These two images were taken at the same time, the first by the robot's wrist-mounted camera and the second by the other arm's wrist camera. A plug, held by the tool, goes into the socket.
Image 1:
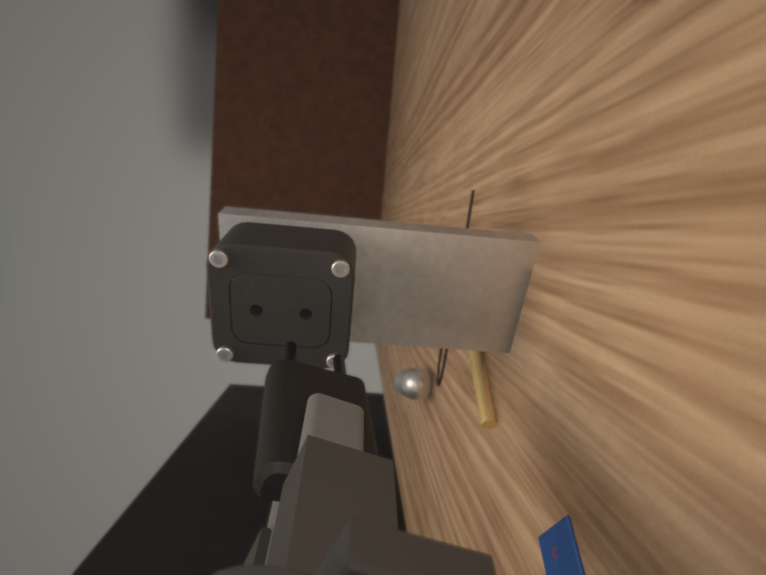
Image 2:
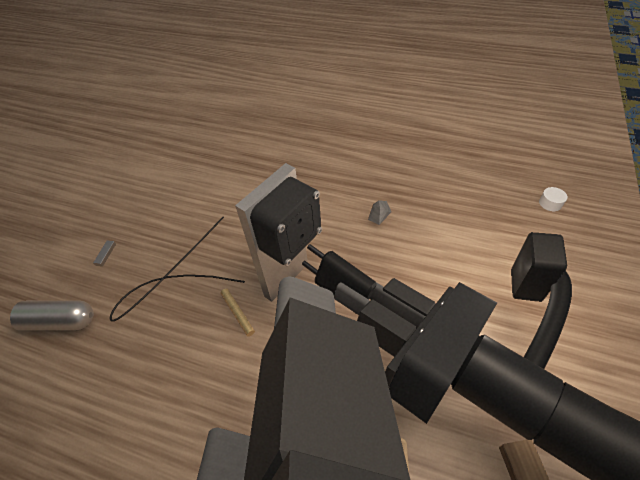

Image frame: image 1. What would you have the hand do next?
Swing the plug's tail end 8° to the left, pivoting on its leading end. Roll it 18° anticlockwise, as seen from its tail end. Move the plug 16 mm to the left and 6 mm toward the viewer. Then push it straight in.
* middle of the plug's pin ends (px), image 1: [314, 351]
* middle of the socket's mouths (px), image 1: [281, 312]
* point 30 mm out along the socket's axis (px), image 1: [264, 357]
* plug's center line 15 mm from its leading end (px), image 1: [316, 377]
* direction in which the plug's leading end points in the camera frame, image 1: [-0.16, -0.46, 0.87]
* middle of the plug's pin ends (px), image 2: [305, 254]
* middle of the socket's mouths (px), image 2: [300, 229]
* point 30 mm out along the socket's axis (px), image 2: [330, 246]
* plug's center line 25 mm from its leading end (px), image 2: [330, 272]
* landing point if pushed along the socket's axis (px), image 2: [295, 247]
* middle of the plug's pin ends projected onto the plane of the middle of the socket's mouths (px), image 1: [318, 335]
